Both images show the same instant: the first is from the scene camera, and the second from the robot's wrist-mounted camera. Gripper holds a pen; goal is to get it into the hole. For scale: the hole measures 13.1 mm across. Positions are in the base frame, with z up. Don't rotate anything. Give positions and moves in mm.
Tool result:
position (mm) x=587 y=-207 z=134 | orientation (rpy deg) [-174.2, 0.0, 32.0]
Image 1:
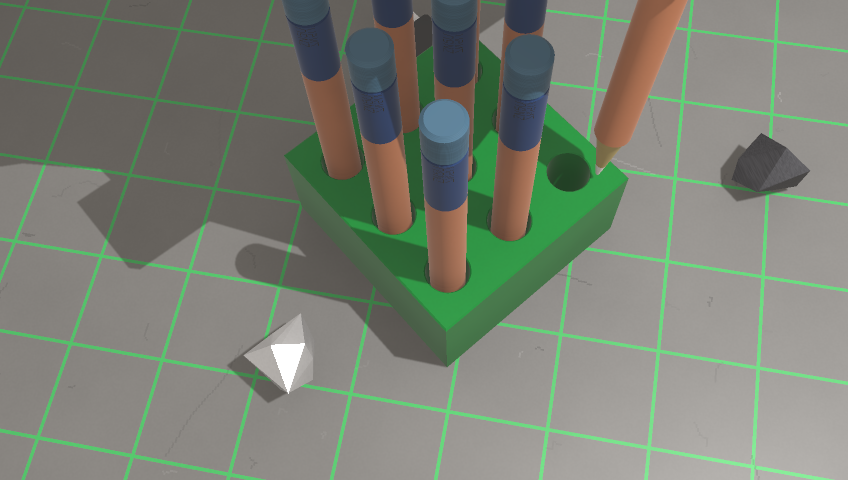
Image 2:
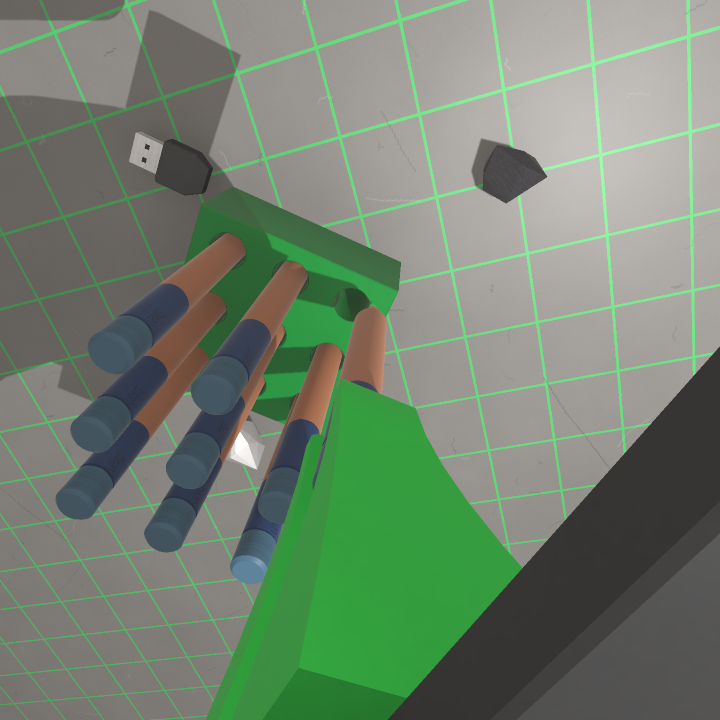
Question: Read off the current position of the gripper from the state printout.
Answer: x=587 y=-207 z=134
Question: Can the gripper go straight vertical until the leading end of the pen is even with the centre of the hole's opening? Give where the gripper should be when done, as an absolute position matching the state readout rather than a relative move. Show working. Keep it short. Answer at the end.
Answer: Now at x=587 y=-207 z=134
Move by x=0 y=0 z=-3
x: 587 + 0 = 587
y: -207 + 0 = -207
z: 134 - 3 = 131
Answer: x=587 y=-207 z=131
